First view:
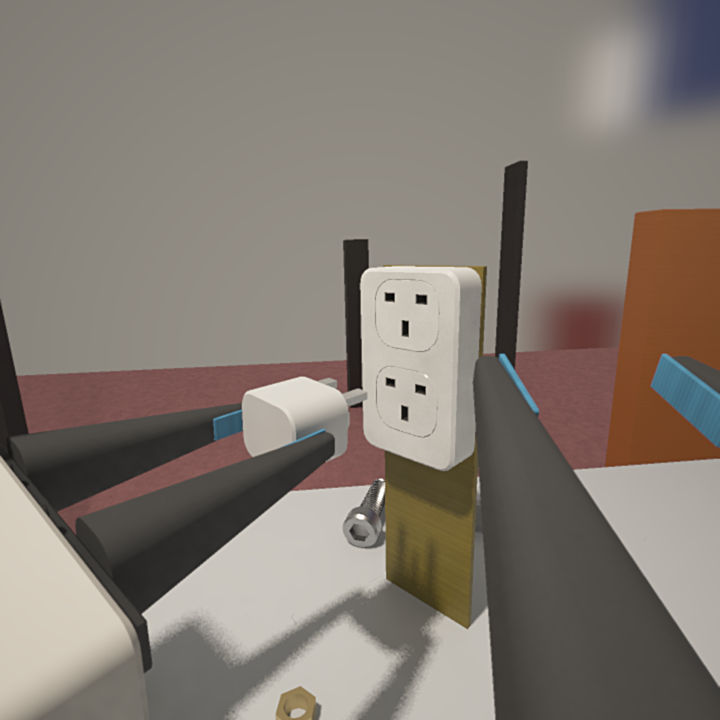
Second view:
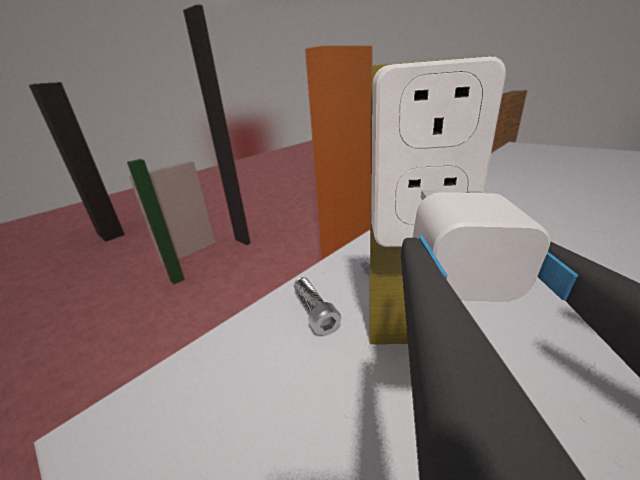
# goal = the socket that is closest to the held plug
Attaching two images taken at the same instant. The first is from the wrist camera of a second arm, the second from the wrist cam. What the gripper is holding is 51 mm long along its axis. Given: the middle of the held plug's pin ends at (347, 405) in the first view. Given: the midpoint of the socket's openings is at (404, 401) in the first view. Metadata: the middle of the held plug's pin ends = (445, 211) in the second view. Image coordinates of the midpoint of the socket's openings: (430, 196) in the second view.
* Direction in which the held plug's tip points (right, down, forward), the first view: [0.70, -0.19, 0.69]
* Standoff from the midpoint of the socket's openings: 42.9 mm
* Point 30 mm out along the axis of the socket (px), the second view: (445, 215)
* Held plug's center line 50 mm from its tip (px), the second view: (485, 265)
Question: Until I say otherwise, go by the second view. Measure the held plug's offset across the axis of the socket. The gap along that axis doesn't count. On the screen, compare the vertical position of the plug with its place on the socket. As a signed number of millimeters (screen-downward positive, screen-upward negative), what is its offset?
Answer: -8.0 mm
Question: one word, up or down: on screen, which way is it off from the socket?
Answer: up
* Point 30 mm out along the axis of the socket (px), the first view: (370, 415)
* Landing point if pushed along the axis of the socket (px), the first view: (398, 386)
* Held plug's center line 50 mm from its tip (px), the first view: (267, 433)
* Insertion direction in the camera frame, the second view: [0.05, -0.48, 0.88]
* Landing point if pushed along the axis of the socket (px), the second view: (424, 184)
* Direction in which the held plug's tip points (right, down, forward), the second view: [0.06, -0.48, 0.88]
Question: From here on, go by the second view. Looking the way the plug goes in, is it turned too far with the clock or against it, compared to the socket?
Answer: With it
